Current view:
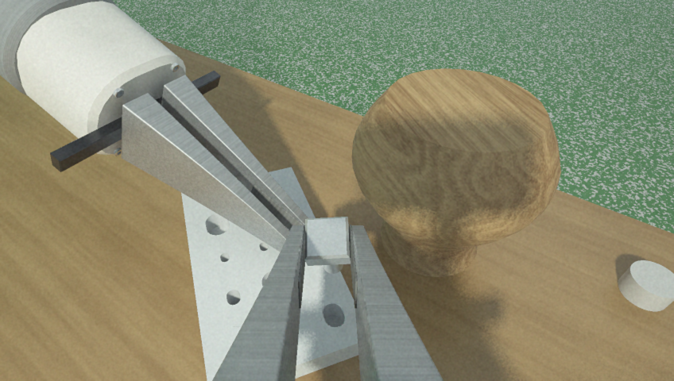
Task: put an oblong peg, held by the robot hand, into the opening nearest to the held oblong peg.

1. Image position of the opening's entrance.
[333, 314]
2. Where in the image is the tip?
[333, 261]
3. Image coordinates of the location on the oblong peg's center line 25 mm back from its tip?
[327, 240]
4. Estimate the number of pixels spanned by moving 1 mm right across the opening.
2.1
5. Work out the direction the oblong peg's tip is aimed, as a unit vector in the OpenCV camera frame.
[0.10, 0.48, 0.87]
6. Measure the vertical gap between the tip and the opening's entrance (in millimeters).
26.0 mm
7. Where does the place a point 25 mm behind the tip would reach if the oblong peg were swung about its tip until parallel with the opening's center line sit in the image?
[333, 223]
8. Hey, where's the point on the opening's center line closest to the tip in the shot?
[334, 283]
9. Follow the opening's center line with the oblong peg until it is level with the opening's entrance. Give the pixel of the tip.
[332, 293]
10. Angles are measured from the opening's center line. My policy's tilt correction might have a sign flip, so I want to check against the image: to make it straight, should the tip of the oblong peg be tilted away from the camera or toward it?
The tip should be tilted toward the camera.
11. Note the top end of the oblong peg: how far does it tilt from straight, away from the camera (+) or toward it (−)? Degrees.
-18°
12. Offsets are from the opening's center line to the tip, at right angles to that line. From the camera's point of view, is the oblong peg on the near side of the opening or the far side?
The far side.
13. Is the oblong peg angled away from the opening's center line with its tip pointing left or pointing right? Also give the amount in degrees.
Right, 5°
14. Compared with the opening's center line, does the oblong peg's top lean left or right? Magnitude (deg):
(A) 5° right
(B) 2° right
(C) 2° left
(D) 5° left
D
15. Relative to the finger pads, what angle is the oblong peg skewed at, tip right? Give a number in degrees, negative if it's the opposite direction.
6
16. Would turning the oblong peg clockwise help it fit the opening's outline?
No.
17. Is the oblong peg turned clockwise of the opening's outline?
Yes.
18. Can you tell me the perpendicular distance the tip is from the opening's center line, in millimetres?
11.4 mm
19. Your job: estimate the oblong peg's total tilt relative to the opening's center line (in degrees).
19°
